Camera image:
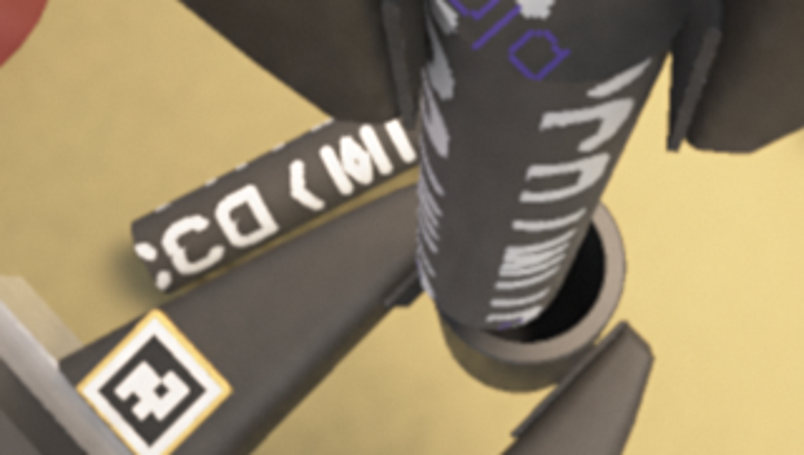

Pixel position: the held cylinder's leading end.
[491, 254]
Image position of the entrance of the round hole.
[527, 263]
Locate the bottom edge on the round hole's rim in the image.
[526, 343]
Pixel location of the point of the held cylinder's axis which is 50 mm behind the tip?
[520, 133]
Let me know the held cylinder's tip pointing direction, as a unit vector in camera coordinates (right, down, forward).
[-0.09, 0.32, 0.94]
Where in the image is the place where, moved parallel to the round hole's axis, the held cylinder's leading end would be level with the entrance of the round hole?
[491, 257]
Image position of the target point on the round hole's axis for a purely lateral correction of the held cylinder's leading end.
[527, 260]
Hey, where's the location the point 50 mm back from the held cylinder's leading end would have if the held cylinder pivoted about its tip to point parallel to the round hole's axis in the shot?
[491, 165]
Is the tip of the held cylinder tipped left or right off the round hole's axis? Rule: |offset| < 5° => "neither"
neither
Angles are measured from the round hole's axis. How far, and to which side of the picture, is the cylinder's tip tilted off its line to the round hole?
3° to the left
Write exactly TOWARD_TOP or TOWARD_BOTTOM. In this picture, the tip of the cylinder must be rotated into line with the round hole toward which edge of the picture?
TOWARD_TOP
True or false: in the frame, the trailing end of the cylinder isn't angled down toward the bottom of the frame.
True
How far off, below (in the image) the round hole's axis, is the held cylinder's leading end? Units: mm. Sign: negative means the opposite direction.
-0.7
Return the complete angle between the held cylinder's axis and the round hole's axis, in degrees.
5°
